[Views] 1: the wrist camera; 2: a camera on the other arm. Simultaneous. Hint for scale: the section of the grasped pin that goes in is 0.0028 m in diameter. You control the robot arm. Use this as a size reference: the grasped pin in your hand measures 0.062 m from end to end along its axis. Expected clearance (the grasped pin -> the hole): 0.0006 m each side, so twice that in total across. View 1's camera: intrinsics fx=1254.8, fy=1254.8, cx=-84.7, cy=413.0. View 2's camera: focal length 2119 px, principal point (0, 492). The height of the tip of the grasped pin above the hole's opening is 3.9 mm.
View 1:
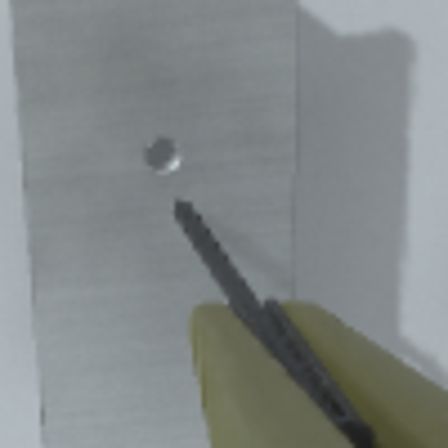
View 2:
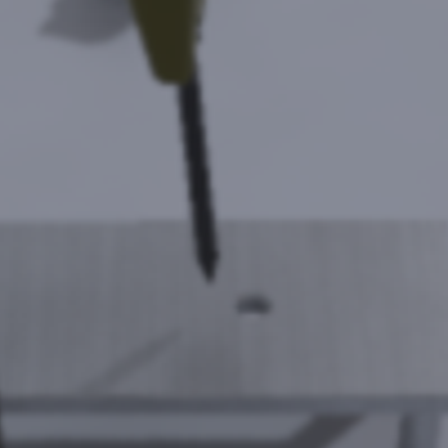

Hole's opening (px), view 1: (162, 155)
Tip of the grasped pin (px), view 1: (176, 200)
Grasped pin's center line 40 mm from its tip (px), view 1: (267, 337)
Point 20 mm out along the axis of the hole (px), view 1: (190, 193)
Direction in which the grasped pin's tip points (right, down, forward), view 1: [-0.06, -0.50, 0.86]
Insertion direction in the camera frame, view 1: [0.02, -0.41, 0.91]
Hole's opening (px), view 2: (252, 304)
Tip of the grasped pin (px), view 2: (210, 284)
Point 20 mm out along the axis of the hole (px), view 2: (257, 168)
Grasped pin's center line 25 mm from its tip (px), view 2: (191, 117)
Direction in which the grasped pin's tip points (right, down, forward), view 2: [0.16, 0.69, 0.70]
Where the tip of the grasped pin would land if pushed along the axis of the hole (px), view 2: (209, 309)
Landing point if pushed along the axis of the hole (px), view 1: (171, 192)
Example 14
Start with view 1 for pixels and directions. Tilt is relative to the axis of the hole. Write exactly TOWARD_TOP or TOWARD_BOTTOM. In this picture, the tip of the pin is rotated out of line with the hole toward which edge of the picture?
TOWARD_TOP
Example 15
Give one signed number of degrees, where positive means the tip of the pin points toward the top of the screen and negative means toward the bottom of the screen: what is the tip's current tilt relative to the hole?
6
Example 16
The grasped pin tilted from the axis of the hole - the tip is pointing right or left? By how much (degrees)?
Left, 4°
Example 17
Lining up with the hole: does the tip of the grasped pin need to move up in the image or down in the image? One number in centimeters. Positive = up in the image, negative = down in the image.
0.5
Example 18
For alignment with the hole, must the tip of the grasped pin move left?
Yes
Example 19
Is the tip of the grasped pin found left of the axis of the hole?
No
